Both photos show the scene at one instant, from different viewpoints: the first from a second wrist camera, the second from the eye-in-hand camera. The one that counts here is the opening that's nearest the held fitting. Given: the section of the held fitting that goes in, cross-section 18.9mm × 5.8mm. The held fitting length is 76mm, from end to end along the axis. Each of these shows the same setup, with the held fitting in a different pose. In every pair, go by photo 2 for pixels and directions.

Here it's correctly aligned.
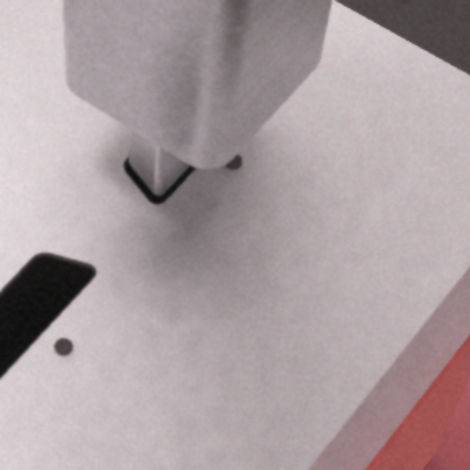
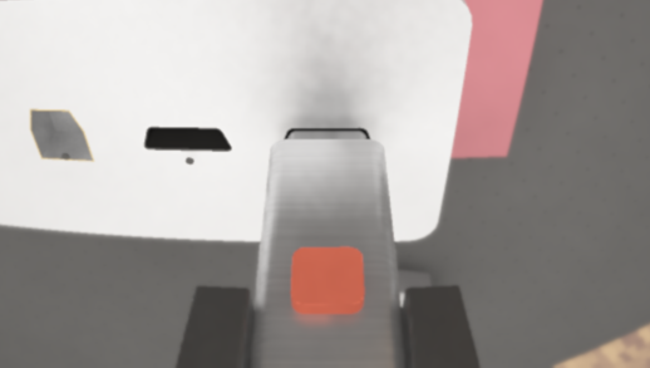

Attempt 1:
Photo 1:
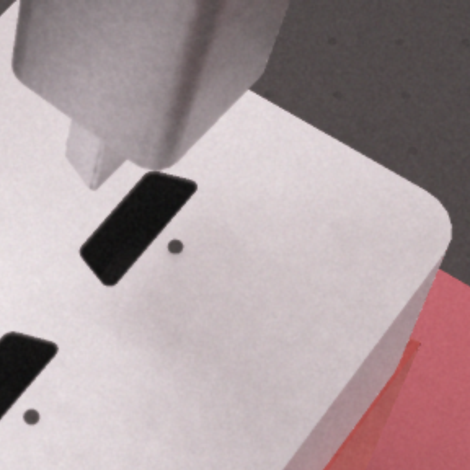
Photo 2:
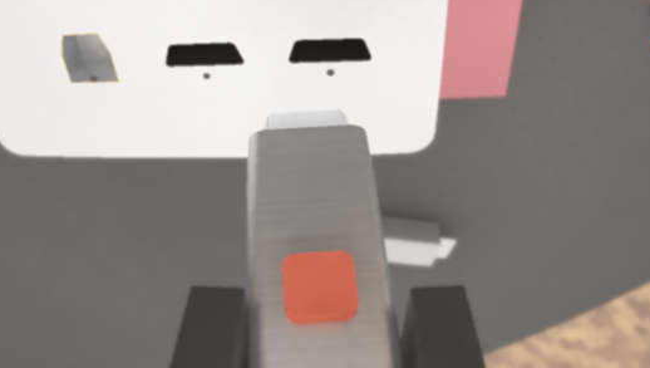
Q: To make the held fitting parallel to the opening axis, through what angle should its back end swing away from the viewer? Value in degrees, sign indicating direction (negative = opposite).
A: -6
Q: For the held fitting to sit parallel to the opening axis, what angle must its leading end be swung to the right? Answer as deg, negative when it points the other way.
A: 4
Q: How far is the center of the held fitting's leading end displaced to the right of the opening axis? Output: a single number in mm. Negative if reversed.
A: -5
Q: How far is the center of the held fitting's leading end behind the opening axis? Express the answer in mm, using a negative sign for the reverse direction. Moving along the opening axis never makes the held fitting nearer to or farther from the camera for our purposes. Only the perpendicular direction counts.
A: 1
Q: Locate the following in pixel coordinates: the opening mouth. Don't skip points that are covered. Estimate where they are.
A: (329, 50)
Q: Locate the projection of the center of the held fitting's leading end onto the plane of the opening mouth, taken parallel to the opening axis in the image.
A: (308, 53)
